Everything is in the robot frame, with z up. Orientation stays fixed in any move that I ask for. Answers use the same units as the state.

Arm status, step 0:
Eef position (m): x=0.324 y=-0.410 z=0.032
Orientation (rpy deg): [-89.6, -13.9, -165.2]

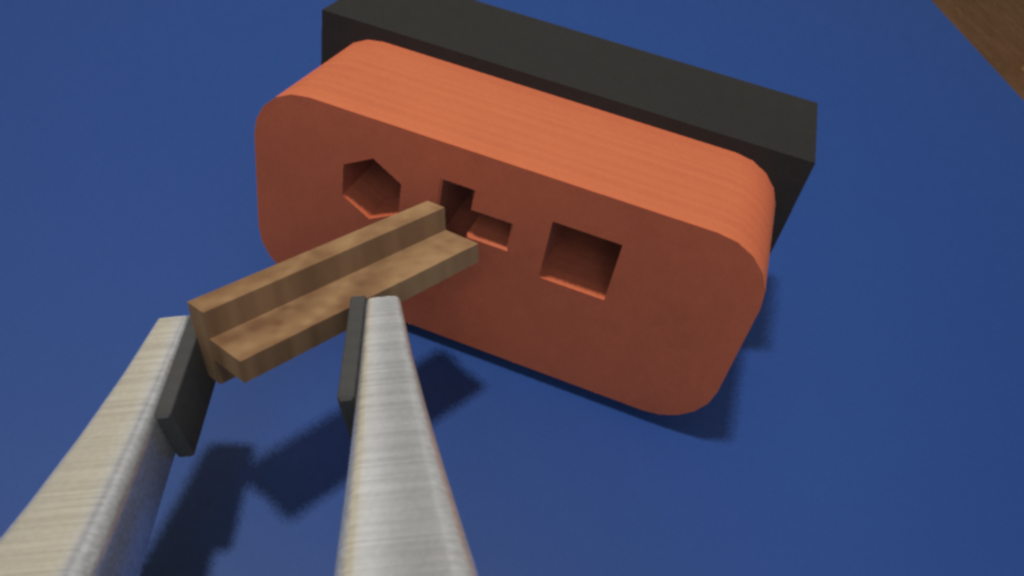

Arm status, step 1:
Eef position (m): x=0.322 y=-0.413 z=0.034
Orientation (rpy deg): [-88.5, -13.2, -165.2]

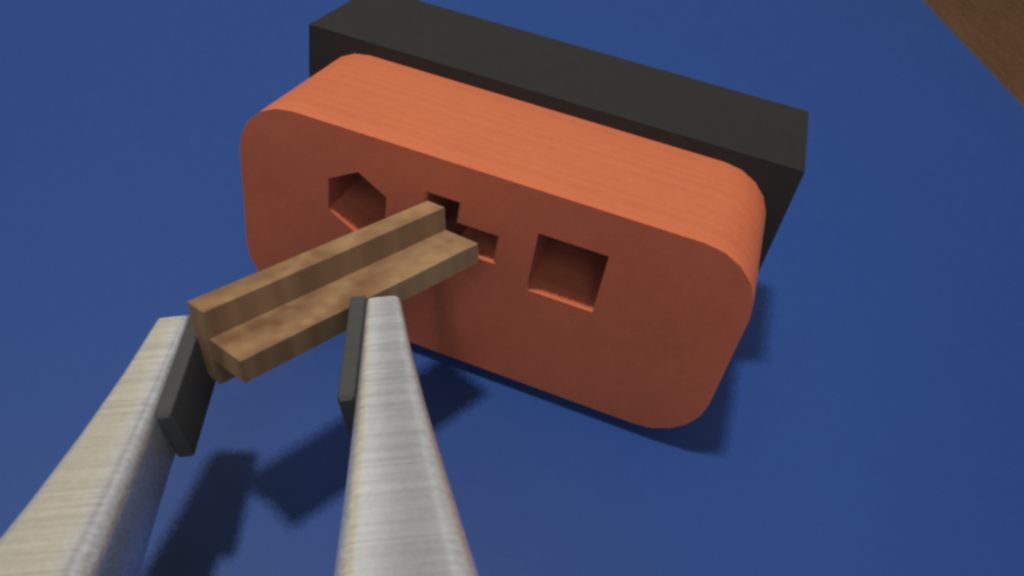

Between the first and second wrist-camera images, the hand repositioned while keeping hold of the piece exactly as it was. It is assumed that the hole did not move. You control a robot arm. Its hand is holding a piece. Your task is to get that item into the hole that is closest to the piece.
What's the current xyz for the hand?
x=0.322 y=-0.413 z=0.034
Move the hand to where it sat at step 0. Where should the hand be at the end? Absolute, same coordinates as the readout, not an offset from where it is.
x=0.324 y=-0.410 z=0.032
